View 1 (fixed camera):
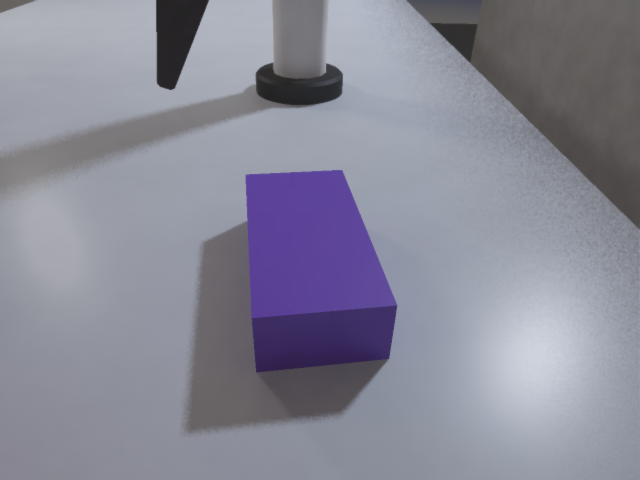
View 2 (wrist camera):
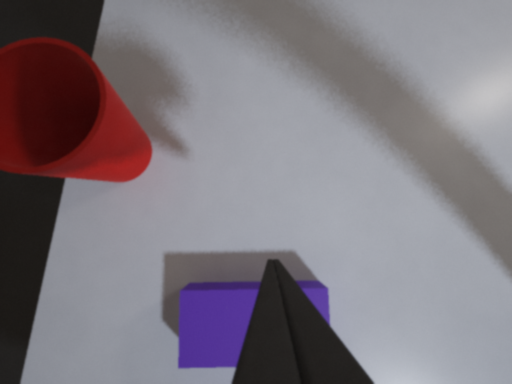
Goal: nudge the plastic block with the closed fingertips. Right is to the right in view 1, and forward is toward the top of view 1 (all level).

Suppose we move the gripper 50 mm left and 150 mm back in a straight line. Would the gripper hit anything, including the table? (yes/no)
yes
